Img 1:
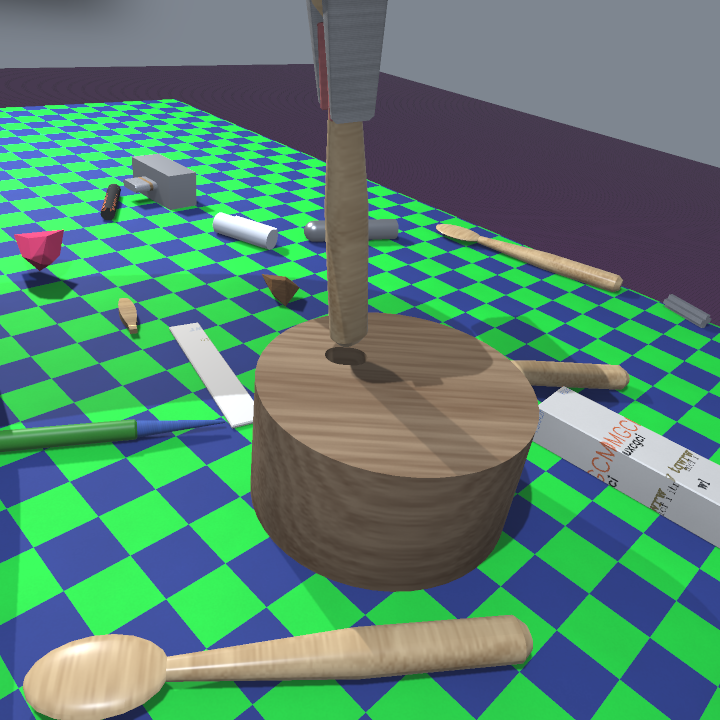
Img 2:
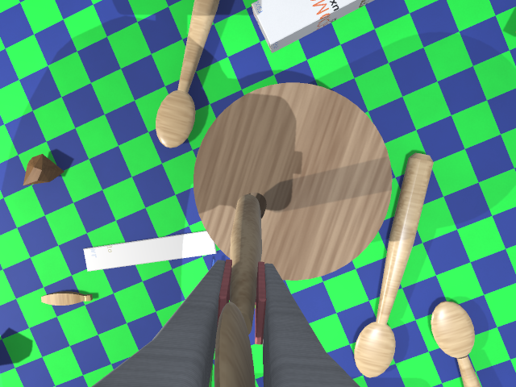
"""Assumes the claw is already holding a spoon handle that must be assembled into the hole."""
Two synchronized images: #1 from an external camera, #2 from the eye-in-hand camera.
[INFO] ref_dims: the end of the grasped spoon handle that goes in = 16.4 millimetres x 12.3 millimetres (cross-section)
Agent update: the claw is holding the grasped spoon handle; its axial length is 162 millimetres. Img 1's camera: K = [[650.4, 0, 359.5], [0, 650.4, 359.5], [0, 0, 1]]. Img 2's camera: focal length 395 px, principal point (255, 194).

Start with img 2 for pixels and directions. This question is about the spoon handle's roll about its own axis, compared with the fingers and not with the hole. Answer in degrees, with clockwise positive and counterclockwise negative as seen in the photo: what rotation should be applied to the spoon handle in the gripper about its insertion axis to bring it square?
+17°

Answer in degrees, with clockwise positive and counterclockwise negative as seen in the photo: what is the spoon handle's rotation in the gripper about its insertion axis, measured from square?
-17°

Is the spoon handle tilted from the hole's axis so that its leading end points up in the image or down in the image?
Up

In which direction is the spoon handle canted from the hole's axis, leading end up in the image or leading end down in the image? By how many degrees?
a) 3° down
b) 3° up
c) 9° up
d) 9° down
c

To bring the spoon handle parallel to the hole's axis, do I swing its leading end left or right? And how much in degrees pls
Right, 5°

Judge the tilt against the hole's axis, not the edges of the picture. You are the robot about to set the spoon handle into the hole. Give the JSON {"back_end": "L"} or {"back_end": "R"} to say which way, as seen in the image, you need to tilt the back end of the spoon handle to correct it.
{"back_end": "L"}

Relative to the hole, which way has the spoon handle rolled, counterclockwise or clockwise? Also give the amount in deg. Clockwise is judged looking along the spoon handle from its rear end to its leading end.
Counterclockwise, 30°

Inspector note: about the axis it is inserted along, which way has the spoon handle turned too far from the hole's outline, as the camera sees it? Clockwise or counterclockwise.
counterclockwise

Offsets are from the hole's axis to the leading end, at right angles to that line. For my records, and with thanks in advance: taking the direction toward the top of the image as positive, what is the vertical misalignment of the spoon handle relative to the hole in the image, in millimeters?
+1.2 mm

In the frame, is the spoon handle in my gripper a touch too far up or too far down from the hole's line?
up
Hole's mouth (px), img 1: (346, 356)
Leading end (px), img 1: (348, 340)
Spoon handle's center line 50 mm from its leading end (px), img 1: (347, 233)
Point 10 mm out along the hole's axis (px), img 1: (348, 335)
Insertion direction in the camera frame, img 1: [-0.12, 0.84, 0.53]
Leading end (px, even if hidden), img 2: (249, 206)
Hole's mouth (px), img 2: (253, 207)
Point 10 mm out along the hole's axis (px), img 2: (252, 209)
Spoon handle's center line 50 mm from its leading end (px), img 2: (247, 236)
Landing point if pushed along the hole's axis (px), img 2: (250, 205)
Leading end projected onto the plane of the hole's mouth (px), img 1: (347, 353)
